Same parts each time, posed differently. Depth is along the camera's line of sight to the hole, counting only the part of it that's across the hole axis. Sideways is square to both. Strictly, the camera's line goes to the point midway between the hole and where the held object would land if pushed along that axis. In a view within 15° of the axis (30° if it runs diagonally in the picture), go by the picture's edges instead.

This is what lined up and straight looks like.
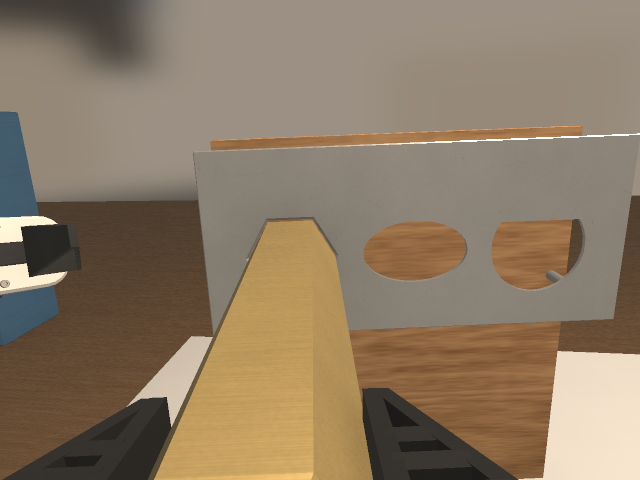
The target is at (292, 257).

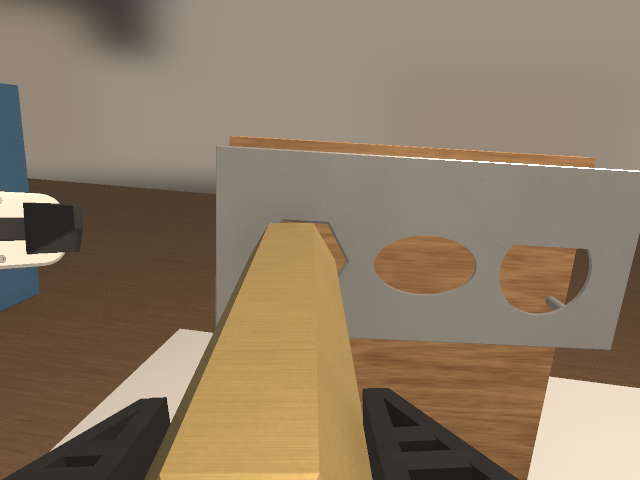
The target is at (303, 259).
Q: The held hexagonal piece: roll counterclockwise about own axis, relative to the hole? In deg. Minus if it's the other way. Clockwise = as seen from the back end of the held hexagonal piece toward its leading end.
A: 3

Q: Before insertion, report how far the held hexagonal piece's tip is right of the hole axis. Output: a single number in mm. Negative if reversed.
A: -4.6

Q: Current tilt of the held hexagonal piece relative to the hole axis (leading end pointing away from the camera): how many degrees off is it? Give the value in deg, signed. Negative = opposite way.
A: 0
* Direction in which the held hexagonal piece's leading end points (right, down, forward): [-0.02, -0.25, 0.97]

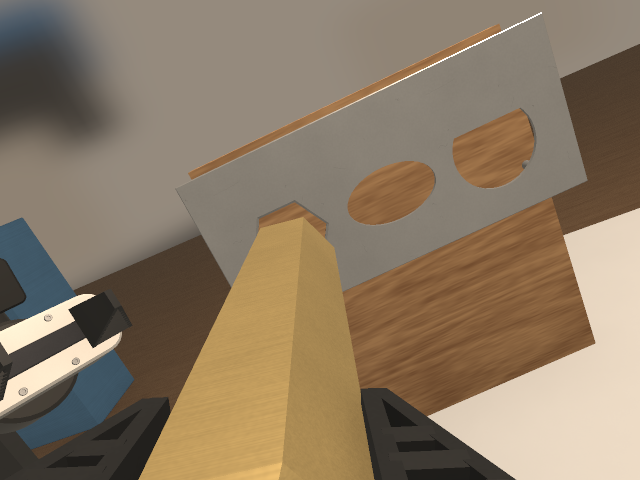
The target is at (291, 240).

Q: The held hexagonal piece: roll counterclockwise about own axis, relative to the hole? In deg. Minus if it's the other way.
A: -10

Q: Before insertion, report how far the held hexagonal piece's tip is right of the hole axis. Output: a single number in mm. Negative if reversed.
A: 0.0

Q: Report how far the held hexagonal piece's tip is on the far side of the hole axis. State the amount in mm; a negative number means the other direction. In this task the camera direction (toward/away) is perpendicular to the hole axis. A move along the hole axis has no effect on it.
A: 0.0

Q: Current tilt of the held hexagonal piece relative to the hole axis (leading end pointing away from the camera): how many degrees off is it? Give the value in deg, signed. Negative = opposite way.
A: 1
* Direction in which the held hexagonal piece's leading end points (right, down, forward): [-0.02, -0.26, 0.97]

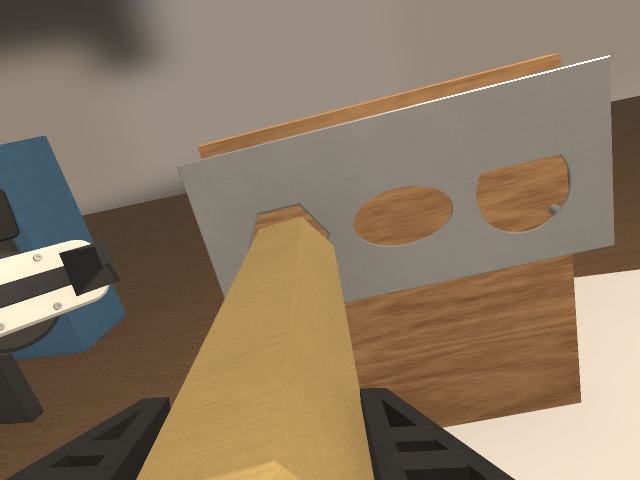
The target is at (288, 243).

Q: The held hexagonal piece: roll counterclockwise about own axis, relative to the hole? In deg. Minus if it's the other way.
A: 3

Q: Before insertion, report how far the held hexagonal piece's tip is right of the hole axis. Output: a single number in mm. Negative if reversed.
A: 2.7

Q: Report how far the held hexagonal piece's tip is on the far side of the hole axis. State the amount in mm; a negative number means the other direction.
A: 0.3

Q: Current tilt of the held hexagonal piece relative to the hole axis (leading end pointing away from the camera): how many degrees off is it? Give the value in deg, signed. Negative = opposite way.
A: 5
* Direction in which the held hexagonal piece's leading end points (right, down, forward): [-0.02, -0.26, 0.97]

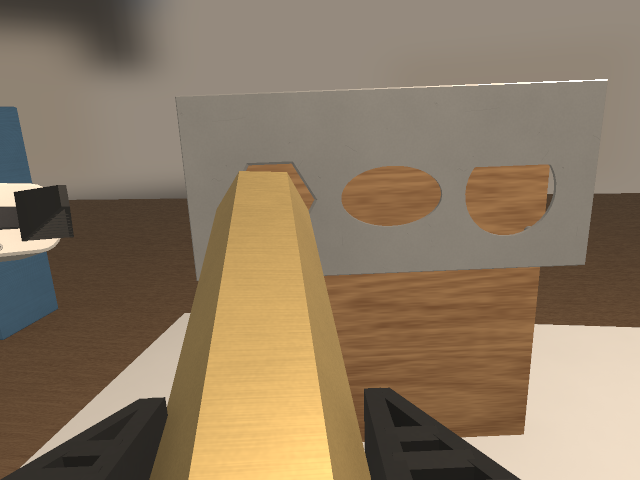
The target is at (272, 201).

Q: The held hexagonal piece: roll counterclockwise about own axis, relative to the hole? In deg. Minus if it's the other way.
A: -5

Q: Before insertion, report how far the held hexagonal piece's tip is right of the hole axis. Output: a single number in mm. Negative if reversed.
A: -2.2

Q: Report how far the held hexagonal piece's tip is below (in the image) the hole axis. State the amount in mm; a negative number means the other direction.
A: 0.1

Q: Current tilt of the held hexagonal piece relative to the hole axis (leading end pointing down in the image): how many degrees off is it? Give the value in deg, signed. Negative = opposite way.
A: -12
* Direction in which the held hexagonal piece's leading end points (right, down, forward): [-0.11, -0.44, 0.89]

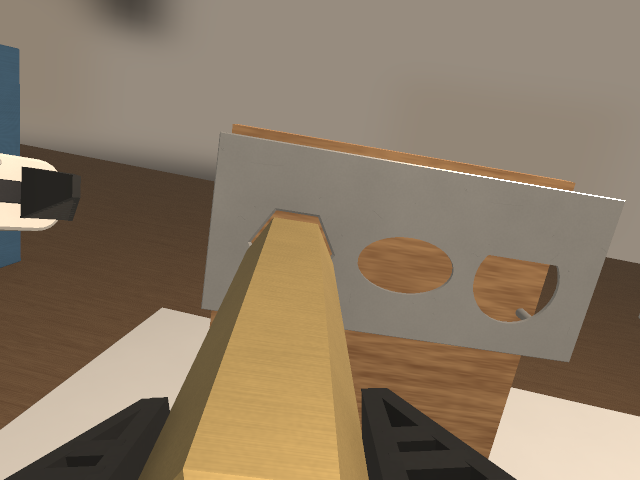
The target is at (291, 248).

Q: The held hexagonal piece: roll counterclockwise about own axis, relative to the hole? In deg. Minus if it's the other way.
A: 0

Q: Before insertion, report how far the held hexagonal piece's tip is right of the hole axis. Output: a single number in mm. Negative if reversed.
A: -0.1

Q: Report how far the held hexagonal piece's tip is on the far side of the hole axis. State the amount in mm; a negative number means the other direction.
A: 0.1

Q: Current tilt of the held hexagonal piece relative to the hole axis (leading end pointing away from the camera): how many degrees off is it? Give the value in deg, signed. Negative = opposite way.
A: 0
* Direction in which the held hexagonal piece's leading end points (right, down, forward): [-0.02, -0.26, 0.96]

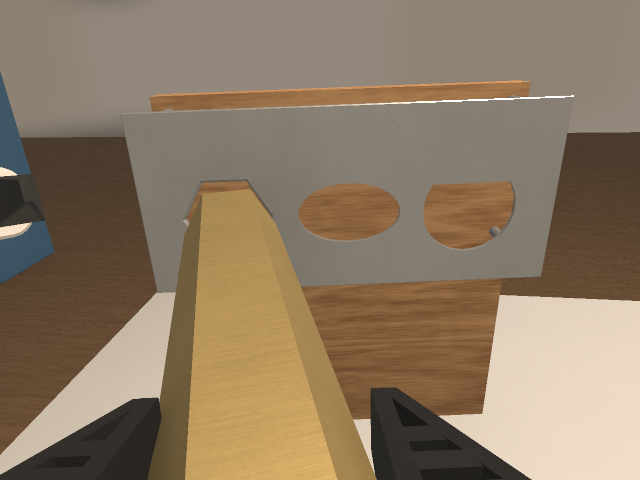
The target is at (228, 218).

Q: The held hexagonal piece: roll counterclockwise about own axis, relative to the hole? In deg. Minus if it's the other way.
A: 0

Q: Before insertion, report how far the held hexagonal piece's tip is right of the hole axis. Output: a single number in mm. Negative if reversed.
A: 2.5

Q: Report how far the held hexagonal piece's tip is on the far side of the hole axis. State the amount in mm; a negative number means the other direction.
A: -1.6

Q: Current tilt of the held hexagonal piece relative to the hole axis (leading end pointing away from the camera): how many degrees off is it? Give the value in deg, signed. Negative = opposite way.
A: 6
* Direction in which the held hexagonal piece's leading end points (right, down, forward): [-0.22, -0.37, 0.90]

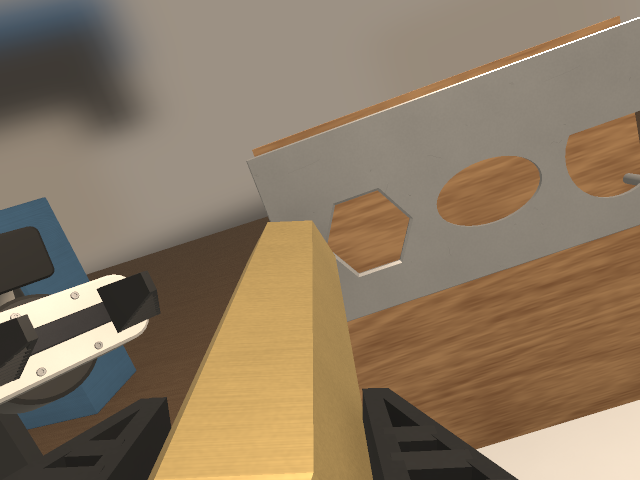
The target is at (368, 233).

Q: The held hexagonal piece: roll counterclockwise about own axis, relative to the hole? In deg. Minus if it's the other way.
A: -17

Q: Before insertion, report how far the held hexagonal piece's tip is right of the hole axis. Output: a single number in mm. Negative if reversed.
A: -30.9

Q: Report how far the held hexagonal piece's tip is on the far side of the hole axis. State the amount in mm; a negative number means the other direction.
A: 4.7

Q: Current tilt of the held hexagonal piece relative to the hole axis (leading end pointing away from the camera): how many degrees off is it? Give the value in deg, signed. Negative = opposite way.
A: 0
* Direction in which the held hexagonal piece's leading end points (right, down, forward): [-0.02, -0.26, 0.97]
